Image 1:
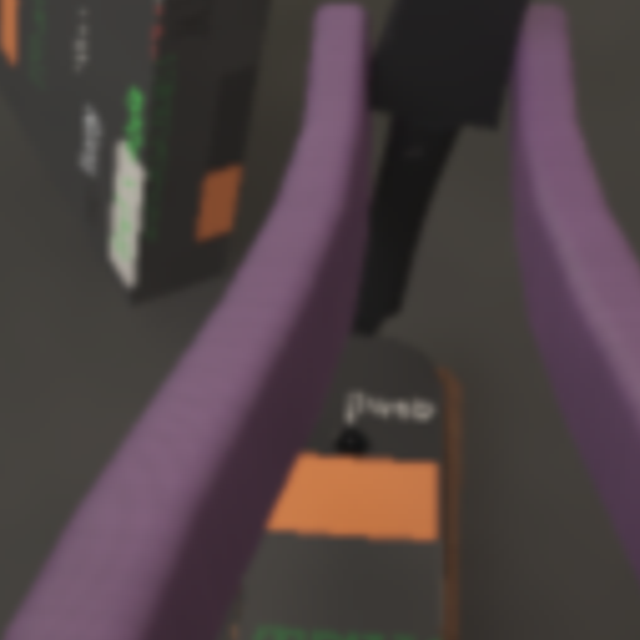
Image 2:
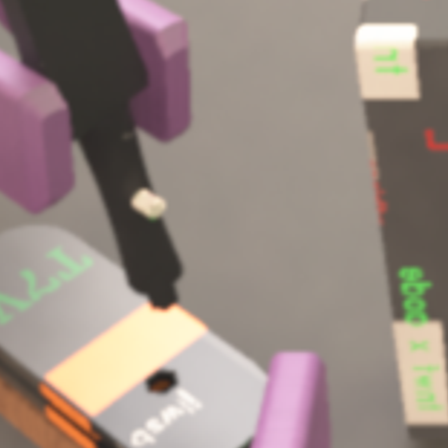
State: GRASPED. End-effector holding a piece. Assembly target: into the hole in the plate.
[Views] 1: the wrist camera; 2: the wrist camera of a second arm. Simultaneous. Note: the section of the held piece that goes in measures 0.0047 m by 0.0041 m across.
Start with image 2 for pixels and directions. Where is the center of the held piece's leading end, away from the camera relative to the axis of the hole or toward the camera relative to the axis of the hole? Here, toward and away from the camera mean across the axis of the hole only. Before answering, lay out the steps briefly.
Image 2: tip at (164, 300), hole at (161, 381)
Image 1: tip at (363, 322), hole at (352, 441)
Let g be the gap along the axis, d the offset away from image 2's camera, and s the offset to the right in image 2
s ≈ 2.0 mm
In image 2 it looks 11.0 mm out along the axis: 0.66 g + 0.75 d - 0.01 s = 11.0
In image 1 it looks 14.5 mm out along the axis: 0.54 g - 0.69 d + 0.48 s = 14.5
Solving: g = 20.6 mm, d = -3.5 mm
So: Toward
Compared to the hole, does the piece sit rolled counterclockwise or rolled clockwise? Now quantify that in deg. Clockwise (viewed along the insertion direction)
Unclear from this view: probably between 19° clockwise and 10° counterclockwise. I'd look again from closer, or from another side.
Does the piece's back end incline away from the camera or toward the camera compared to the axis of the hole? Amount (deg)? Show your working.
If it were straight, the piece would be seen about 45° from end-on
It's seen about 41° from end-on
Its back end leans 45 - 41 = 4° toward the camera, so its tip points away from the camera
So: Toward, 4°
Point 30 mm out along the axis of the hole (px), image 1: (361, 299)
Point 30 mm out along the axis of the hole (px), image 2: (139, 236)
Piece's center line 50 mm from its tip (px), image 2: (71, 32)
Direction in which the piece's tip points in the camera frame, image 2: [0.05, 0.73, 0.68]
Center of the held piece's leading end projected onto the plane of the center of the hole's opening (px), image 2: (177, 396)
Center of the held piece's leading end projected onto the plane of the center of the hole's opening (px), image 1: (356, 416)
